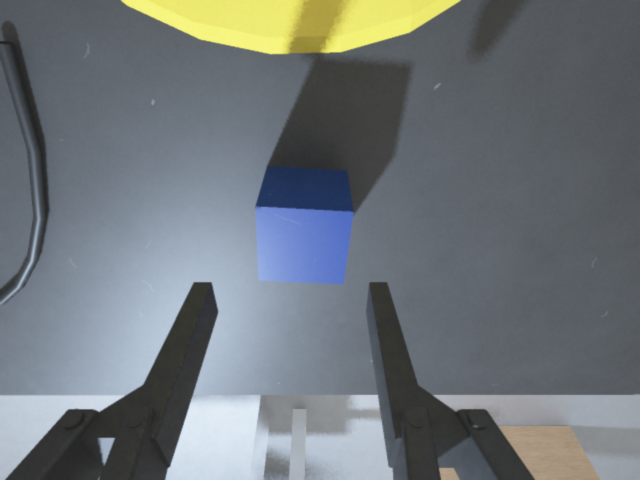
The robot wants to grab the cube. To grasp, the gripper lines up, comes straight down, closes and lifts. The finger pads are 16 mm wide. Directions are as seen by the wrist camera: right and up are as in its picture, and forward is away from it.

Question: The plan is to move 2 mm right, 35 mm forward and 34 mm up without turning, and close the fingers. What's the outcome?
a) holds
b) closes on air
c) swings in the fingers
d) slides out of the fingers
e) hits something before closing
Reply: a

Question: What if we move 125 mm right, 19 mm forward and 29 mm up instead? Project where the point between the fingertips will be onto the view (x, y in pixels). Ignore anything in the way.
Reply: [587, 222]

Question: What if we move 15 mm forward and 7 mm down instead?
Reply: [294, 308]

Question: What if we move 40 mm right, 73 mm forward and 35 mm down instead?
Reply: [371, 337]

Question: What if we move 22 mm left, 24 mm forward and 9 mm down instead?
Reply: [246, 310]
